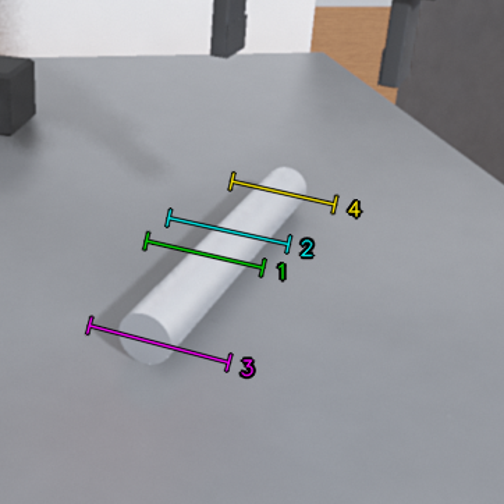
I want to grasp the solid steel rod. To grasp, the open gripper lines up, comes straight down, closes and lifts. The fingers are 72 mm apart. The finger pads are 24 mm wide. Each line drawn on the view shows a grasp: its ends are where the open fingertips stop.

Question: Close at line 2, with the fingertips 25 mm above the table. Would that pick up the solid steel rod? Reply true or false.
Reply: false
